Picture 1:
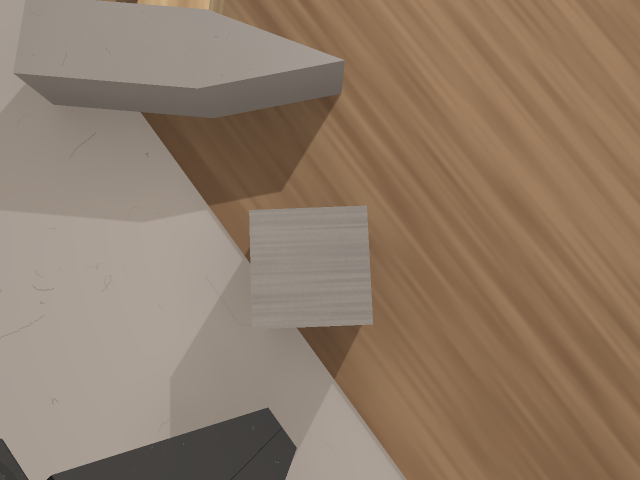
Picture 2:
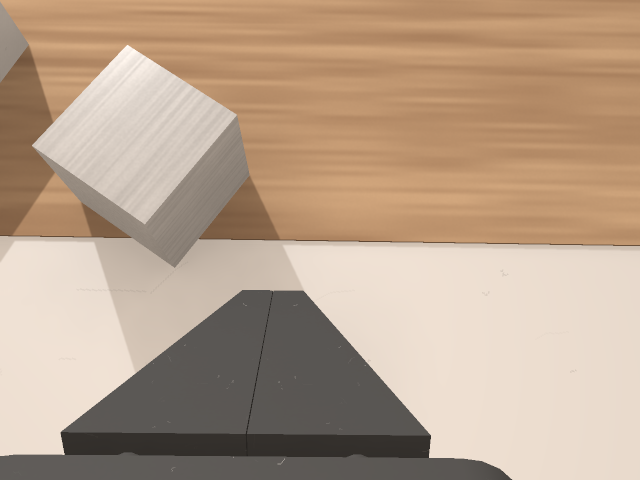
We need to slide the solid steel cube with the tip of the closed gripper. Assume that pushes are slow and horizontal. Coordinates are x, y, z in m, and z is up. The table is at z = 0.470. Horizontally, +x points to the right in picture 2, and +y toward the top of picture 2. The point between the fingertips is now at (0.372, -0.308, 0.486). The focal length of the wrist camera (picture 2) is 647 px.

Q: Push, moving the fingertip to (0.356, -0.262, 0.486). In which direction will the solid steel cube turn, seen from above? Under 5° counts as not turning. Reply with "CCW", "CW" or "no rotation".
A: CCW
